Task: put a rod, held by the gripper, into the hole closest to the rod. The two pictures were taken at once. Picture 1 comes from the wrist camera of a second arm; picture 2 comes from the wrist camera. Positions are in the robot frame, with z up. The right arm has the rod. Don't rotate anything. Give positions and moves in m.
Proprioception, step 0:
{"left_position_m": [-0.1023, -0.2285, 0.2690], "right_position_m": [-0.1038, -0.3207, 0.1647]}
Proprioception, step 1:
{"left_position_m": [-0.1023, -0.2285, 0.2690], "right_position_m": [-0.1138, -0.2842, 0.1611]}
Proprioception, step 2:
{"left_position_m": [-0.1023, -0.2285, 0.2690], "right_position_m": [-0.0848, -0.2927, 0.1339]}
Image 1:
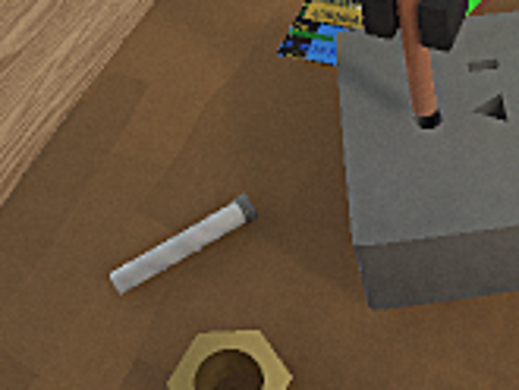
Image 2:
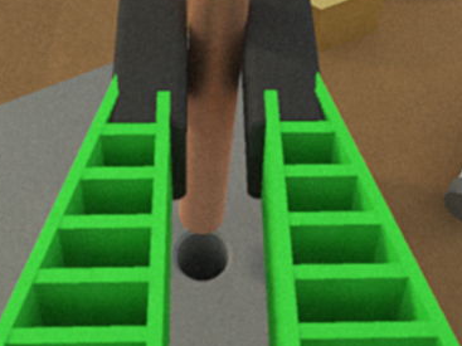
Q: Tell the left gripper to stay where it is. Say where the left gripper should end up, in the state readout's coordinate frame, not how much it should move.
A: [-0.1023, -0.2285, 0.2690]
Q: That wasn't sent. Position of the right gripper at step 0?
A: [-0.1038, -0.3207, 0.1647]
